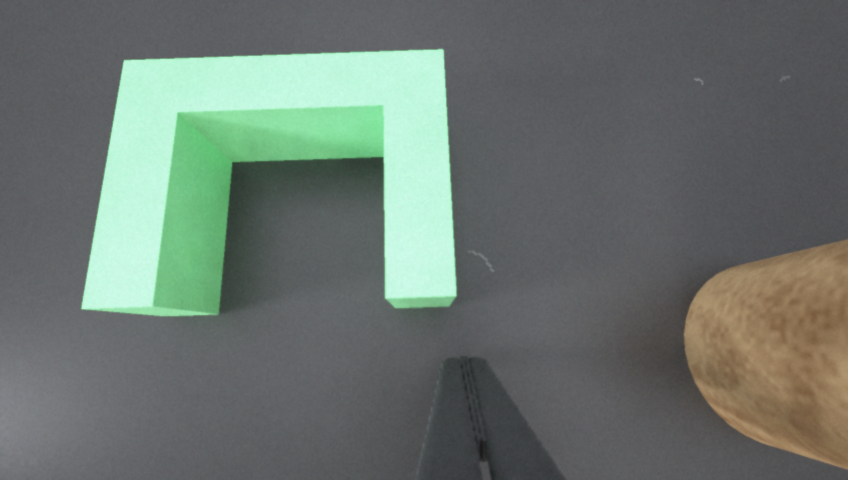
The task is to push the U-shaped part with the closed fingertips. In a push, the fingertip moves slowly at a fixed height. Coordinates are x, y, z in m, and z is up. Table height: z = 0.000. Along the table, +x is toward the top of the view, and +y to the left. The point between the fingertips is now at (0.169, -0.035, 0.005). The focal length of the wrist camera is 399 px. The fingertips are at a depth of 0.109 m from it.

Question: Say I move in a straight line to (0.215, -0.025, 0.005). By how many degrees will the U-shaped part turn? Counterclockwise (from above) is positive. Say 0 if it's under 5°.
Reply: 21
